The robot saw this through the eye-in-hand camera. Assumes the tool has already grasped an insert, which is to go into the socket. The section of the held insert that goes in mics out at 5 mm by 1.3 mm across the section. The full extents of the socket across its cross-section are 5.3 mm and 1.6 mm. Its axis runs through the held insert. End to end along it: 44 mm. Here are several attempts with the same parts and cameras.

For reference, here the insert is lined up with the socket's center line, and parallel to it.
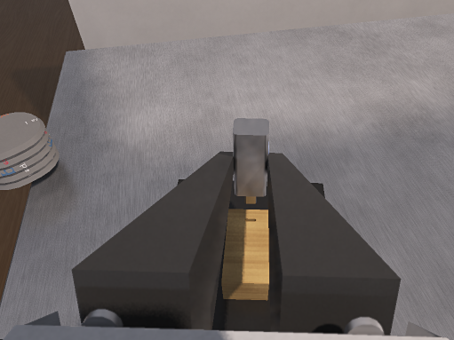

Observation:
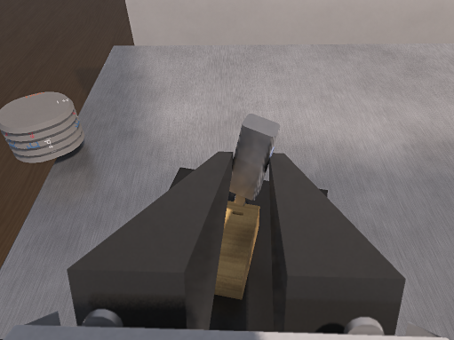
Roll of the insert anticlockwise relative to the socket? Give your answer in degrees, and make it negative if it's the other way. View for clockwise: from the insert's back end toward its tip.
-8
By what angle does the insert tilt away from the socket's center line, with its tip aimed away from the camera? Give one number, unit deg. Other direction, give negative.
0
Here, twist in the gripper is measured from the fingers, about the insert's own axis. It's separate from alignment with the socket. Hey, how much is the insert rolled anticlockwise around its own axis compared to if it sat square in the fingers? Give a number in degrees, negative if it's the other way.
-17
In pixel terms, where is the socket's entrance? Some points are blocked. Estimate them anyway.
x=238, y=213

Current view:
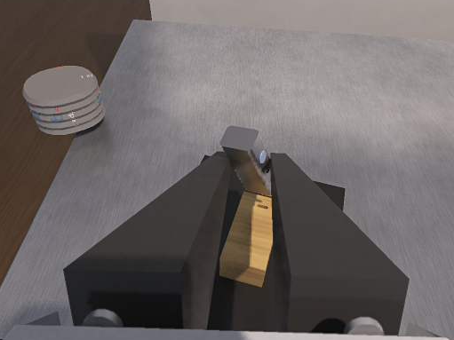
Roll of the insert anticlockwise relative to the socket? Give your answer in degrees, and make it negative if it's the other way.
-8
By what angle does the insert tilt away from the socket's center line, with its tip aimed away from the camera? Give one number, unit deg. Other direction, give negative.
+13
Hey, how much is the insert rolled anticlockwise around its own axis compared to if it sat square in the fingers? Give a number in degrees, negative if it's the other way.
-20
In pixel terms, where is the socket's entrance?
x=262, y=206
